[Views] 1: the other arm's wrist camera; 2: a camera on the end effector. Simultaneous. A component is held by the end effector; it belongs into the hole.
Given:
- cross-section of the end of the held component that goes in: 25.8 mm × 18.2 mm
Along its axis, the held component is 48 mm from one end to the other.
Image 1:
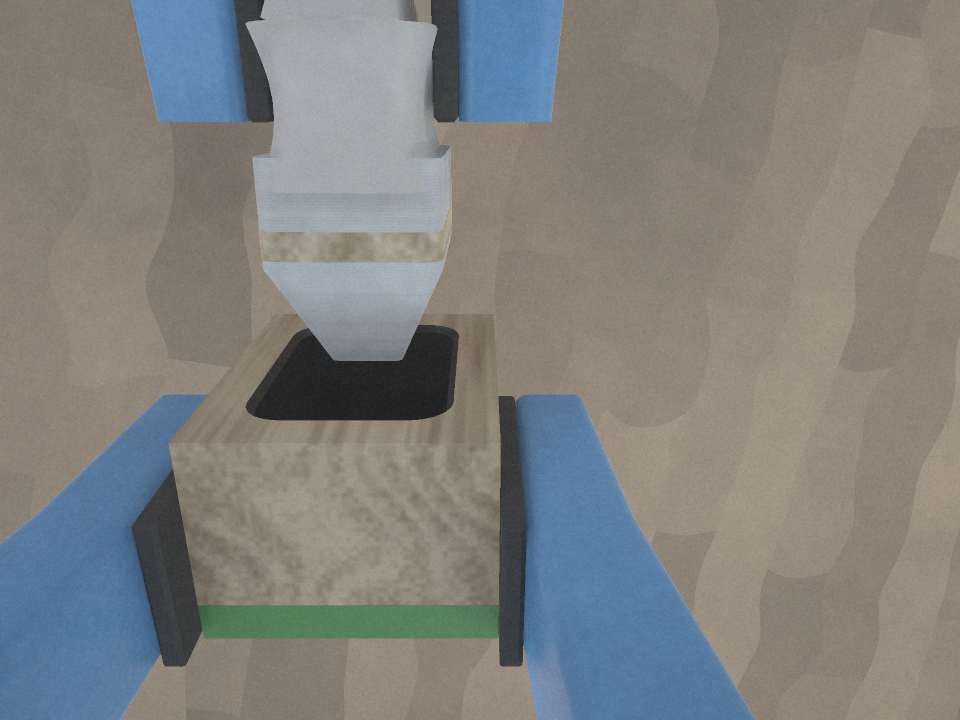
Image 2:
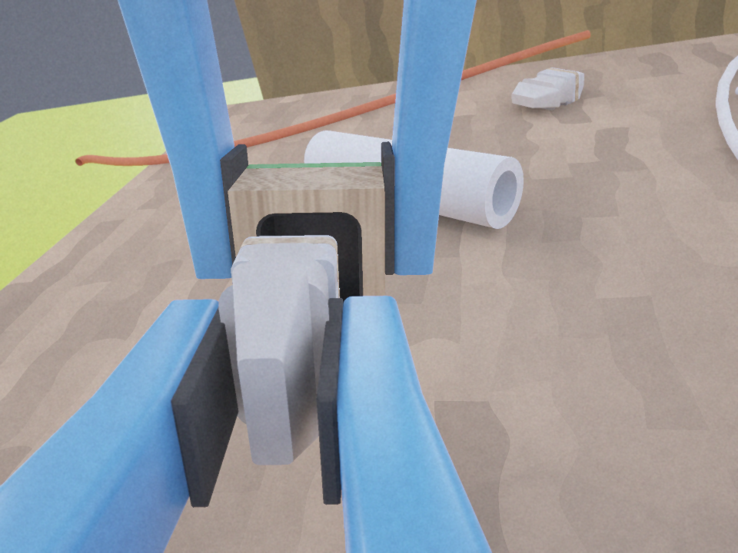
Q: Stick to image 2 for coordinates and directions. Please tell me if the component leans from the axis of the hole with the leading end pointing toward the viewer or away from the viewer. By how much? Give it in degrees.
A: 3° toward

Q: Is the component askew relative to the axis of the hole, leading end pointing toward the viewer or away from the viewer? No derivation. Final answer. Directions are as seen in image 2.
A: toward

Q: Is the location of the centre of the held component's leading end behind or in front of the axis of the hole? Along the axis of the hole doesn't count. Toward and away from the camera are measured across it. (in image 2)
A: in front

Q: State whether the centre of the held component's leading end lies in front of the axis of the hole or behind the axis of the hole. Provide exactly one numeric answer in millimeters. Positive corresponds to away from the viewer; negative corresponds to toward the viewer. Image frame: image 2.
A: -3

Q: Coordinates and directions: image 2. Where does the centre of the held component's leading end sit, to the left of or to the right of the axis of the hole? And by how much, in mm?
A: 3 mm left

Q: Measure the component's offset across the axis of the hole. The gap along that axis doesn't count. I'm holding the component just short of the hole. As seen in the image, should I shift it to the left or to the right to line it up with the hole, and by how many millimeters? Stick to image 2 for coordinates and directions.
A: To the right, 3 mm

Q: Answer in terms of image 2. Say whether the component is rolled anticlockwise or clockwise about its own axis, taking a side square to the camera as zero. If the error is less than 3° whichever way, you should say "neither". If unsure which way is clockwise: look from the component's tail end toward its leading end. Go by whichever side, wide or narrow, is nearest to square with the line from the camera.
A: anticlockwise

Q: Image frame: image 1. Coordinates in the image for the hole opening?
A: (364, 365)

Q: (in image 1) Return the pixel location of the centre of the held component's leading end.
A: (373, 345)

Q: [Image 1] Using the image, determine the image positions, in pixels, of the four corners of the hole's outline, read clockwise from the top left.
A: (305, 326), (453, 326), (444, 416), (244, 416)

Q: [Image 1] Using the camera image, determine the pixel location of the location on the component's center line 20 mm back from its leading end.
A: (365, 175)

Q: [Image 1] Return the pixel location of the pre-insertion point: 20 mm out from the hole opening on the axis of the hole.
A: (354, 208)

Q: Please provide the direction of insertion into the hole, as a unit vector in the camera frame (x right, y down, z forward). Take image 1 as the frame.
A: [0.00, 0.93, 0.37]

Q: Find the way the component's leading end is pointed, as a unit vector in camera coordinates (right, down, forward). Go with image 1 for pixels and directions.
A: [0.00, 0.95, 0.33]

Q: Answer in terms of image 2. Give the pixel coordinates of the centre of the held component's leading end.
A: (300, 268)

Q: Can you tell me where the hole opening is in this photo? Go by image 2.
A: (311, 277)

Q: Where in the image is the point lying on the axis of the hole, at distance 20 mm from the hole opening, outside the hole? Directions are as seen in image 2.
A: (303, 318)

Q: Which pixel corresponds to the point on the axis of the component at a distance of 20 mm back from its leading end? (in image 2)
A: (289, 315)

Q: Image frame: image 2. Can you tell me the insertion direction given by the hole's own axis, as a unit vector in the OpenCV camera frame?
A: [-0.01, -0.41, 0.91]

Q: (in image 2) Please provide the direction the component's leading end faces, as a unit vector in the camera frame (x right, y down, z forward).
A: [-0.01, -0.46, 0.89]

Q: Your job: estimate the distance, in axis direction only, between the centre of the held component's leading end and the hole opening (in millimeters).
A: 4

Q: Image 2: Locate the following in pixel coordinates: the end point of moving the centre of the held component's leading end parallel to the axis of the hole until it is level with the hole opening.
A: (302, 261)

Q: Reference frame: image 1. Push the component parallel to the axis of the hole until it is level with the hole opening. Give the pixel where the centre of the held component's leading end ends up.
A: (375, 377)
